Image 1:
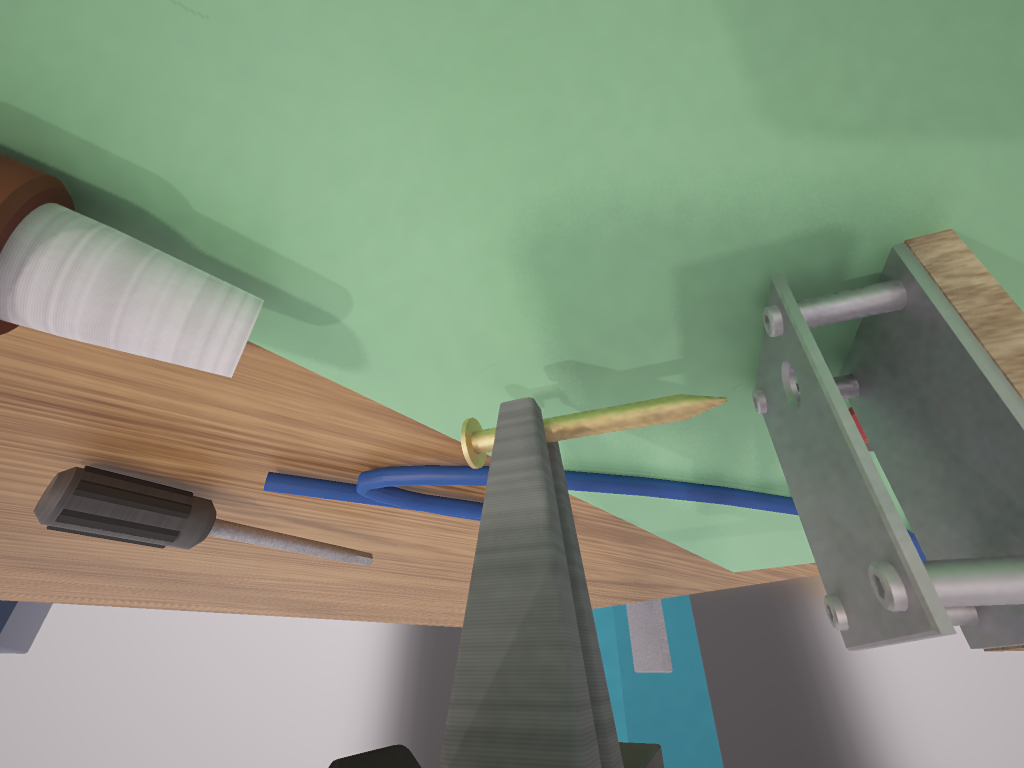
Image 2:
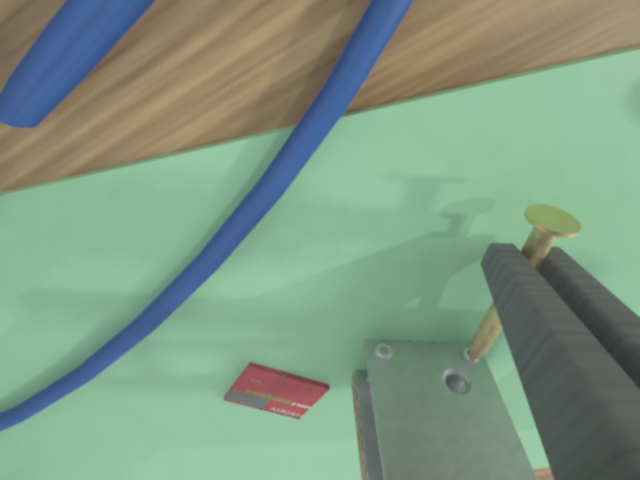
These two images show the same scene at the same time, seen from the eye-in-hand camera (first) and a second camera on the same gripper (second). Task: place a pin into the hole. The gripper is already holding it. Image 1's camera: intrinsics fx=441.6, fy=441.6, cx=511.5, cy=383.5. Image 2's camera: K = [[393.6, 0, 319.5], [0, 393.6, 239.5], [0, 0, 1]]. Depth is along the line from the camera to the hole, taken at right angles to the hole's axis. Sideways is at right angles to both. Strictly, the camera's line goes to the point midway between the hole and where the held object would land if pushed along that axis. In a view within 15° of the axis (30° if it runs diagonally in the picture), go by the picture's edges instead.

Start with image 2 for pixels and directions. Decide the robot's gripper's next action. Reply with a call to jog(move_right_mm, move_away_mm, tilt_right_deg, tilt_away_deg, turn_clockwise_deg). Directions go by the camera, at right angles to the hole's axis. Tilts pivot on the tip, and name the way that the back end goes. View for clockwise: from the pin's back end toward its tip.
jog(-0.5, 0.5, 0, 0, 0)
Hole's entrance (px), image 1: (790, 385)
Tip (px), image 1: (726, 399)
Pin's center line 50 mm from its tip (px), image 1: (475, 442)
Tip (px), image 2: (469, 362)
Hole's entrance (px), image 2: (456, 380)
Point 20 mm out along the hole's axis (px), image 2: (480, 339)
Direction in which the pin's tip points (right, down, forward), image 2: [-0.11, 0.78, 0.61]
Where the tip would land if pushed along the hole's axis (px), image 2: (457, 383)
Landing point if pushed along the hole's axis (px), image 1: (791, 388)
